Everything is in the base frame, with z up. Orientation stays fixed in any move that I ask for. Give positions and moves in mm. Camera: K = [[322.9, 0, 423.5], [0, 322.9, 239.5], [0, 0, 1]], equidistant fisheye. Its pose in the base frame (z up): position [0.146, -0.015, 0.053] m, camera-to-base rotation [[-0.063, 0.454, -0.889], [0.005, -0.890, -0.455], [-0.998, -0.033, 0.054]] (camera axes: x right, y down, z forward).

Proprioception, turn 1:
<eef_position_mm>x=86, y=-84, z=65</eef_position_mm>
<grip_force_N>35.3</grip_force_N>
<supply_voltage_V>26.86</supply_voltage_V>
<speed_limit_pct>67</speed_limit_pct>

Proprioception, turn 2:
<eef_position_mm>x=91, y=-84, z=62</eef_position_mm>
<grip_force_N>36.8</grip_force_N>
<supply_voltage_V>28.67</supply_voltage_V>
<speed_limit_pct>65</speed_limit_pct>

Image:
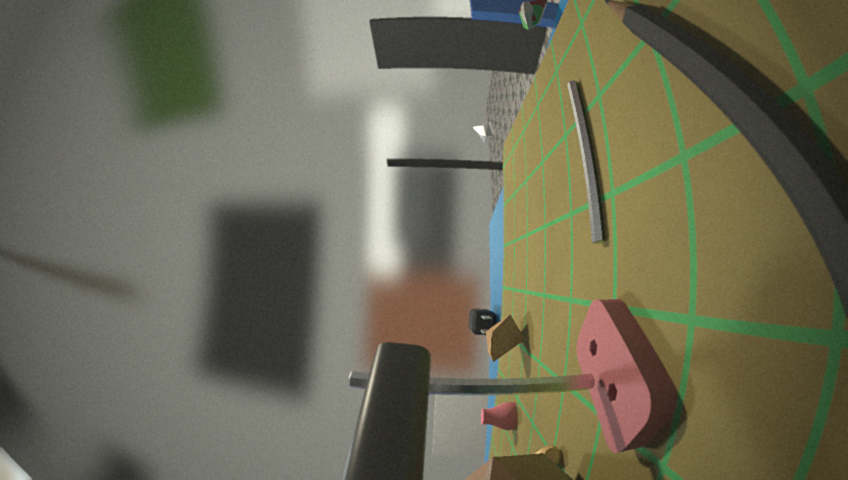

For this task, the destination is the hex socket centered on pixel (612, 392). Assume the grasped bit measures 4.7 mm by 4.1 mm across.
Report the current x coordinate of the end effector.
91

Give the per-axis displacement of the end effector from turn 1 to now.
x=5, y=0, z=-3
